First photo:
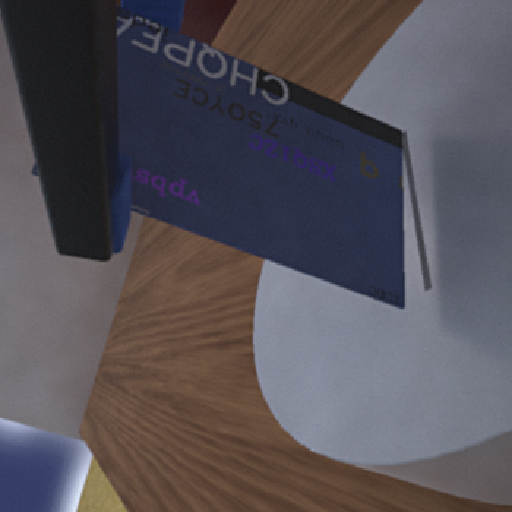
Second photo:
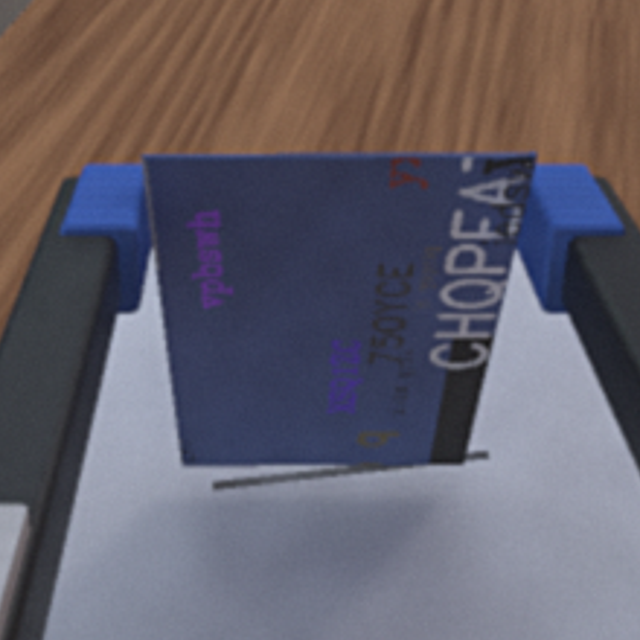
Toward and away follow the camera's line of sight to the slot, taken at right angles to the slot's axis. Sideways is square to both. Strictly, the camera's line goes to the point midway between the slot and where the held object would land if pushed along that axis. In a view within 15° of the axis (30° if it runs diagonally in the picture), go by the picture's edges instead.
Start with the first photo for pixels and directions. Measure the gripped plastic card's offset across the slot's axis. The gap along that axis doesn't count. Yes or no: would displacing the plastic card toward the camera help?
No

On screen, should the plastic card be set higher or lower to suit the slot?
higher

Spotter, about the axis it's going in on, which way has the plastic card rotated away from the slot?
Clockwise

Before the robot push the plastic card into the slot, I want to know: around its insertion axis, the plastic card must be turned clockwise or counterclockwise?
Counterclockwise

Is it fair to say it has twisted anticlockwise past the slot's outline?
No
